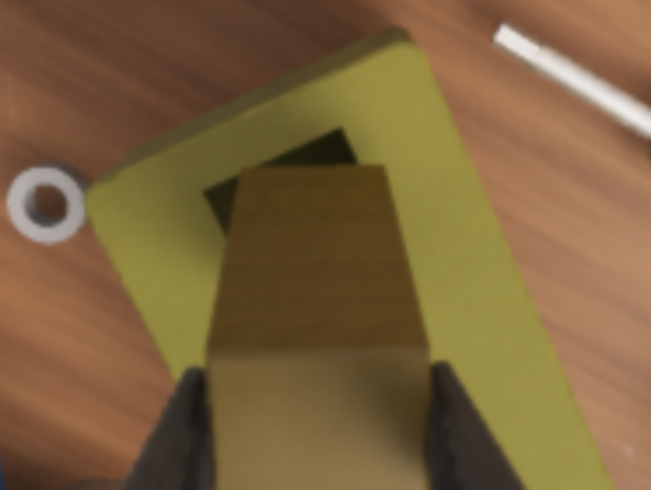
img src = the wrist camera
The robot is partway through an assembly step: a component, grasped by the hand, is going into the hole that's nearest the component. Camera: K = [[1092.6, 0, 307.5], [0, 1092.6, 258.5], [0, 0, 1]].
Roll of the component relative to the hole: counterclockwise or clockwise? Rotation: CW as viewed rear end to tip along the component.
Clockwise
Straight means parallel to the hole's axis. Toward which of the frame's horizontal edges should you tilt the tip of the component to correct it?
Toward the bottom edge
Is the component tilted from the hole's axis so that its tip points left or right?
Left
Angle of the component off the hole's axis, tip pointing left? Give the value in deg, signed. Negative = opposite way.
3
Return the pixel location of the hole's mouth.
[304, 227]
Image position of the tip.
[314, 232]
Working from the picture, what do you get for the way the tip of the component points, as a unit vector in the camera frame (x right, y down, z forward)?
[0.00, -0.36, 0.93]
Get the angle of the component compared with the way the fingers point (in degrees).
0°
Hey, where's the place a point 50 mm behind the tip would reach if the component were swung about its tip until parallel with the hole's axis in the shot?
[301, 314]
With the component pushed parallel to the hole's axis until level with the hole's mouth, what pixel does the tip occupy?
[315, 228]
